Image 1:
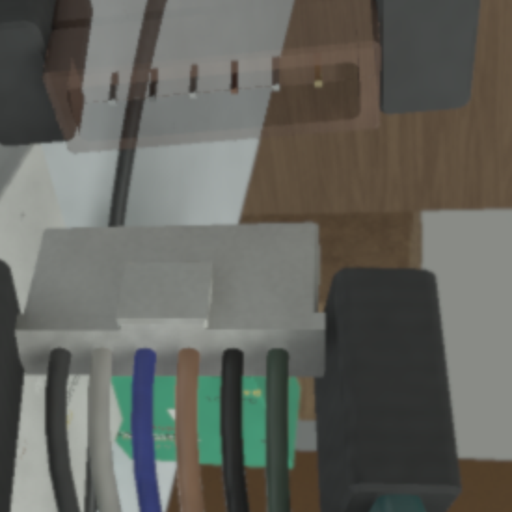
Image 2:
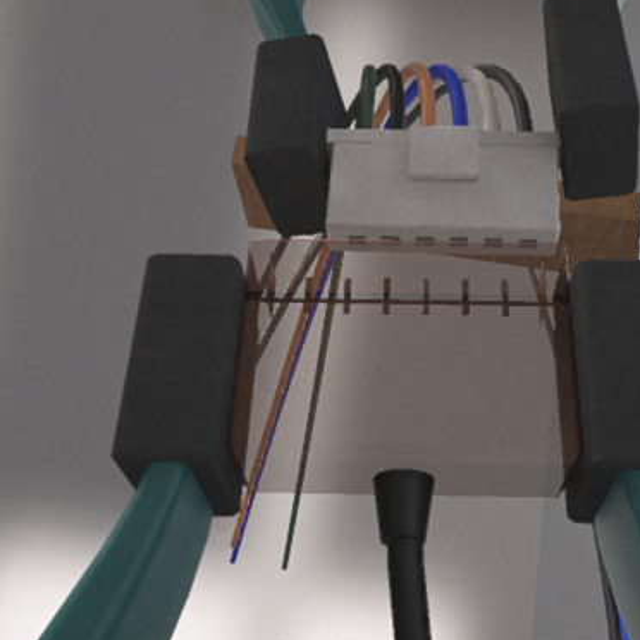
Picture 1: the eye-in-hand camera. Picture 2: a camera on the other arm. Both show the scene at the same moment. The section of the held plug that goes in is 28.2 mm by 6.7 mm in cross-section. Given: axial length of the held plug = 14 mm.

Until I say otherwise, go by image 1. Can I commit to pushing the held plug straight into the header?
No. Tilt the held plug's back end 2.7° right and 5.1° to the far side, pivoting on its leading end. Move the held plug 2.4 mm right and 10.2 mm to the near side. Then push it straight in.

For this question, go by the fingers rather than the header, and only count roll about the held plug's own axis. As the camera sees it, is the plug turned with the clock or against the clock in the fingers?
against

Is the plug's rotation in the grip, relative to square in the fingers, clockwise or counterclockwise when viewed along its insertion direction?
Counterclockwise
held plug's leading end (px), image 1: [181, 246]
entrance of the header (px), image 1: [212, 104]
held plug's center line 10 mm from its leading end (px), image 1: [171, 320]
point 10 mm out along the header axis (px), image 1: [209, 179]
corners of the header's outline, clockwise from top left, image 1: [63, 89], [359, 61], [360, 118], [82, 142]
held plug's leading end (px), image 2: [441, 241]
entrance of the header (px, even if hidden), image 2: [406, 268]
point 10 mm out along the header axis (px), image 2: [407, 194]
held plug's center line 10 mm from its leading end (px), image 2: [443, 173]
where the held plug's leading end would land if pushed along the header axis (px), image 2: [442, 313]
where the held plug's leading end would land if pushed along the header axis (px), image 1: [186, 172]
